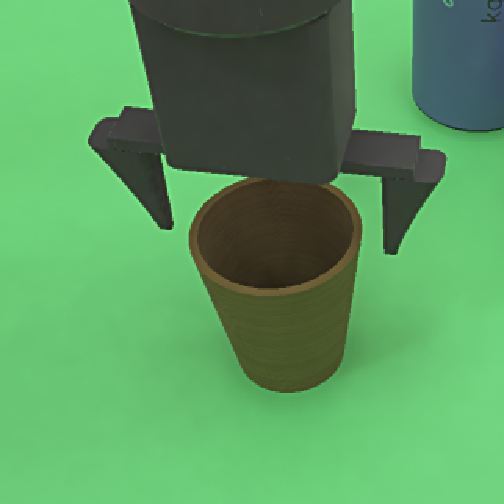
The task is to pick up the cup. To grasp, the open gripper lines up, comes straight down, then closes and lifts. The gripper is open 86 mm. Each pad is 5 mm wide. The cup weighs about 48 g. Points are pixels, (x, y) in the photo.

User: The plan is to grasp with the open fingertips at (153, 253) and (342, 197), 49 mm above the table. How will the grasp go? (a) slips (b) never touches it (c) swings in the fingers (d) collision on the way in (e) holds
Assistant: a
